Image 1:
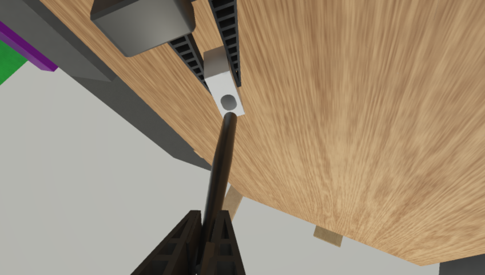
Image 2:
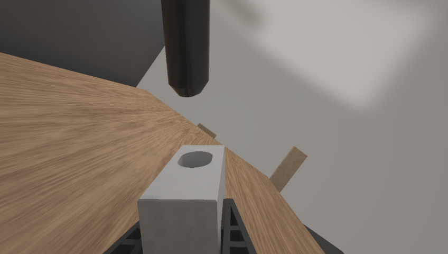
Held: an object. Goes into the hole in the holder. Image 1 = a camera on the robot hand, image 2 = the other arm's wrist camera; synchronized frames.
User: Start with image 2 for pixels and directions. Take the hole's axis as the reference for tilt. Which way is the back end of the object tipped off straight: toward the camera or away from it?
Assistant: The back end is tipped toward the camera.
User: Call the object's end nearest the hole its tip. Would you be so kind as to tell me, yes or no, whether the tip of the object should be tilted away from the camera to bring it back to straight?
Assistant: No
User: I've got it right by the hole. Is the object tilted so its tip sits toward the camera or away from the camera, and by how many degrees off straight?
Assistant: Tip away from the camera, 19°
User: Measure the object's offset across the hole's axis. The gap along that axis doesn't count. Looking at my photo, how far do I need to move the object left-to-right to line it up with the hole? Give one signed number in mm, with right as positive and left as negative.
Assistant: +1.0 mm
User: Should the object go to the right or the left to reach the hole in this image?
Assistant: The right
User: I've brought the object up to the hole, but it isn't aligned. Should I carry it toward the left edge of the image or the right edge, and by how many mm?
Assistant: The right edge, 1.0 mm
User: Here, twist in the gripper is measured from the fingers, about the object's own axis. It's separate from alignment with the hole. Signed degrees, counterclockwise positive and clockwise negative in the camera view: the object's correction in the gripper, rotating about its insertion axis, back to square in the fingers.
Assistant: 16°
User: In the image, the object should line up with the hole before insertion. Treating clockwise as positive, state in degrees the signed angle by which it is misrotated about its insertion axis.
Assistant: +31°
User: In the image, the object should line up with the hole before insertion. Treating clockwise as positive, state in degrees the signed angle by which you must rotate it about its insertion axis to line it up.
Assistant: -31°
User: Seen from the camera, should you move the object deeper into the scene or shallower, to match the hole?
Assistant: Deeper
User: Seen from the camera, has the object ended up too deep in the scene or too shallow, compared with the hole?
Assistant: Too shallow
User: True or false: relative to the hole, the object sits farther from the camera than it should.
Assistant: False
